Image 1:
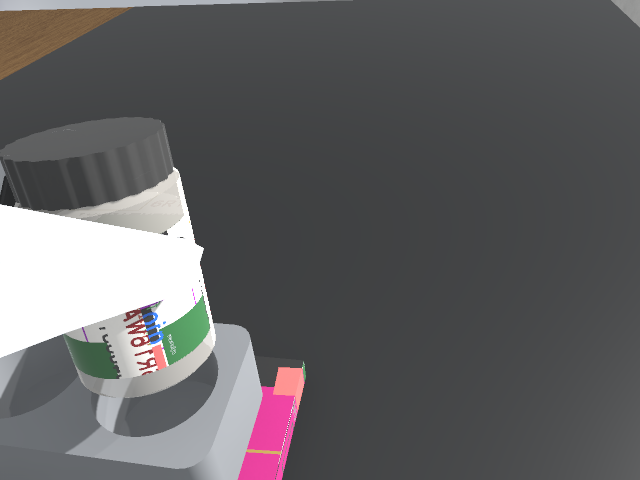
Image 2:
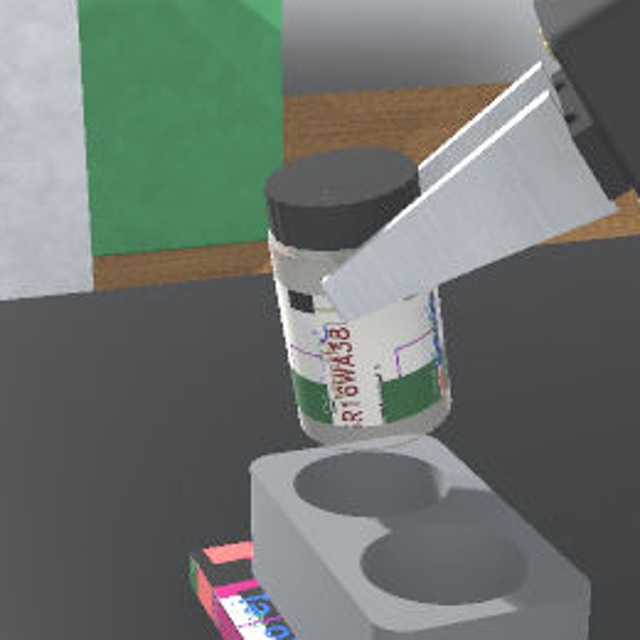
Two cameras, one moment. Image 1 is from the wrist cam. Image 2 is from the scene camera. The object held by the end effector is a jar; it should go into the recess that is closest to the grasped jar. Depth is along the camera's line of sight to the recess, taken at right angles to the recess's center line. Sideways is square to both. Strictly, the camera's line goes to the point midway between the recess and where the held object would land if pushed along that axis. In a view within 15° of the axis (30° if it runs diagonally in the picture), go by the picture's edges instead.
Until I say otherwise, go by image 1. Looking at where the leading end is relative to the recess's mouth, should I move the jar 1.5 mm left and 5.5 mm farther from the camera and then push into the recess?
No. Swing the jar's upper end 4 degrees left and 10 degrees closer to the camera, pivoting on its leading end. Then make that move, and guide it straight in.
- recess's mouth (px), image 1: (155, 380)
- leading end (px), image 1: (150, 354)
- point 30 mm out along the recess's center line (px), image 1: (130, 319)
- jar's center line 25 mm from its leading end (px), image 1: (130, 288)
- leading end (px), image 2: (376, 415)
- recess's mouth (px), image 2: (371, 483)
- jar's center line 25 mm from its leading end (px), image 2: (364, 335)
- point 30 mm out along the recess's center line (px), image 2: (372, 382)
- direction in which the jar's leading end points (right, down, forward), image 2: [0.12, 0.86, 0.49]
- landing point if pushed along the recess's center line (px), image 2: (375, 474)
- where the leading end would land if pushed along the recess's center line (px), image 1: (164, 389)
